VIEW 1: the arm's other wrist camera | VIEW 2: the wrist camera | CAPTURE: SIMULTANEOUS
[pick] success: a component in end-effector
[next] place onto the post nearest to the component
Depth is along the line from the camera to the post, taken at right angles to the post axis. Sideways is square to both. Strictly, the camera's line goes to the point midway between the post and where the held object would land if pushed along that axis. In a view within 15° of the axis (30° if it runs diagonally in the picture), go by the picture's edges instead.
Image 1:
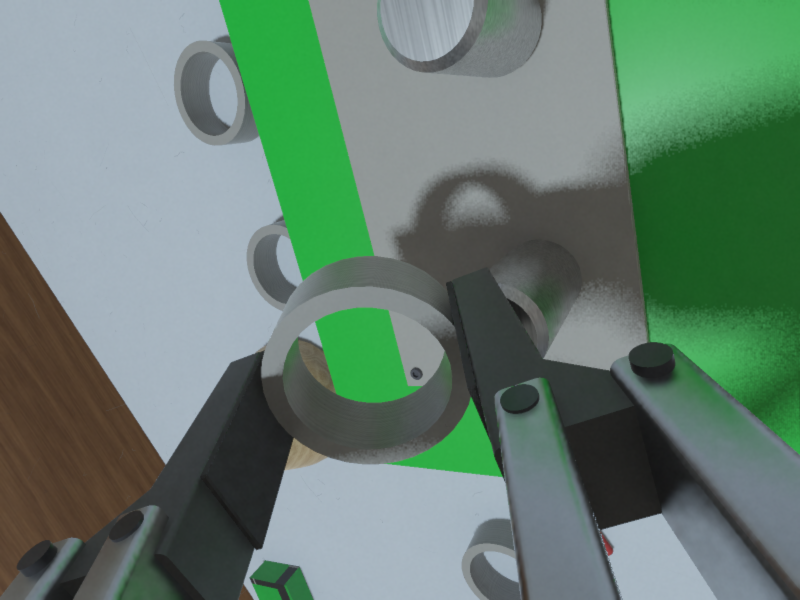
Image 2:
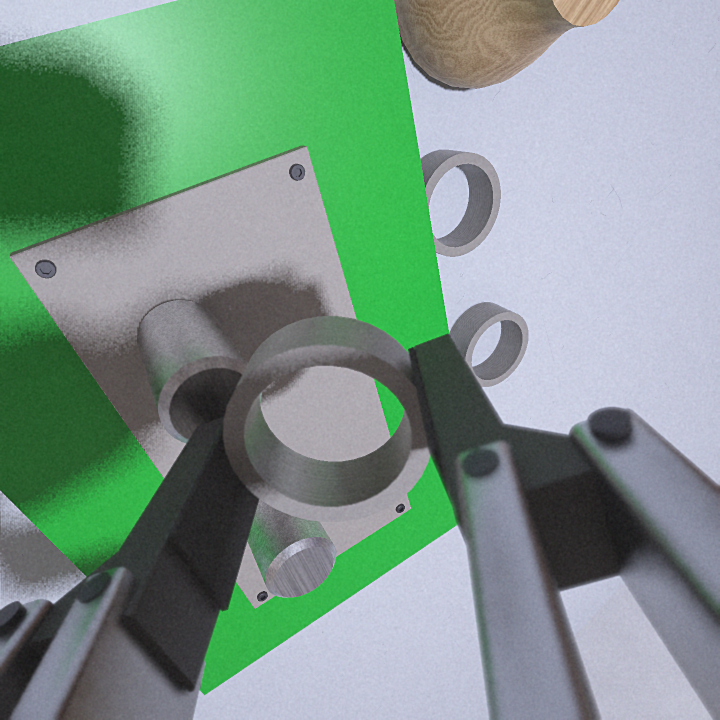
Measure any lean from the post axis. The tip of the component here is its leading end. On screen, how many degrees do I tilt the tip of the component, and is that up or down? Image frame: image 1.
23°, down

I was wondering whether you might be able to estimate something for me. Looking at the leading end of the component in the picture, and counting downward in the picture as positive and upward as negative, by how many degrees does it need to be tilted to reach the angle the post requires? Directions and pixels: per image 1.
+23°

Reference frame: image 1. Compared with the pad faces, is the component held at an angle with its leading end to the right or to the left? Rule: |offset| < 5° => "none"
none

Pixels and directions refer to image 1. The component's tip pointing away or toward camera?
away

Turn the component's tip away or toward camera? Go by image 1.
toward

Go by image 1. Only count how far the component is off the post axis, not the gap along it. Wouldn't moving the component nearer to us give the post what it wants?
Yes

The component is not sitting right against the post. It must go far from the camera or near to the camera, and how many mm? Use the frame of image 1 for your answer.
Near to the camera, by 16 mm.
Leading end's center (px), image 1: (371, 342)
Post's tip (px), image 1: (493, 335)
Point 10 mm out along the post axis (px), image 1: (477, 354)
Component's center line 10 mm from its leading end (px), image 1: (369, 366)
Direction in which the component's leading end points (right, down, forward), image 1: [0.00, -0.42, 0.91]
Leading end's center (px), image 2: (332, 401)
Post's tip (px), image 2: (214, 406)
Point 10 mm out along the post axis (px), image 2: (225, 428)
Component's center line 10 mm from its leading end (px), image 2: (330, 425)
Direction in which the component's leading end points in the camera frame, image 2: [0.00, -0.42, 0.91]
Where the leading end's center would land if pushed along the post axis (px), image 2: (310, 376)
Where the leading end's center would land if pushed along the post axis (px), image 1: (399, 320)
